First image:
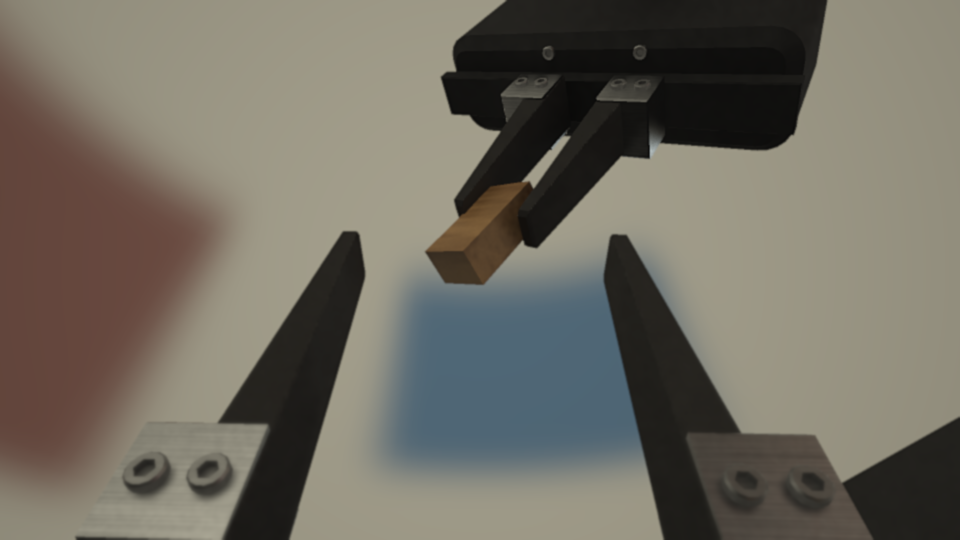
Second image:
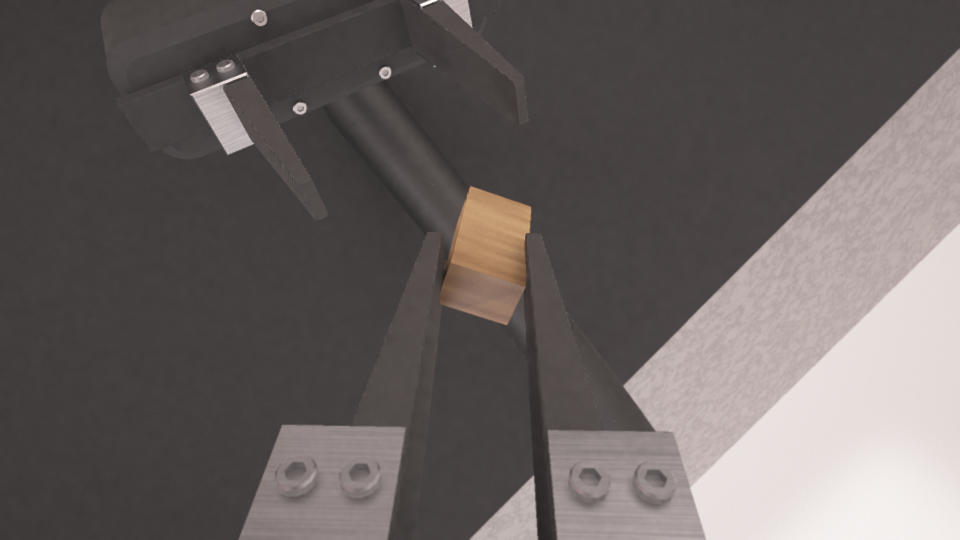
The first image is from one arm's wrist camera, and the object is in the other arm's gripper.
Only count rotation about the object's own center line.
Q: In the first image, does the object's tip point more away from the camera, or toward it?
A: toward
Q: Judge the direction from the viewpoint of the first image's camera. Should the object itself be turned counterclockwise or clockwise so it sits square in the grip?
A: clockwise
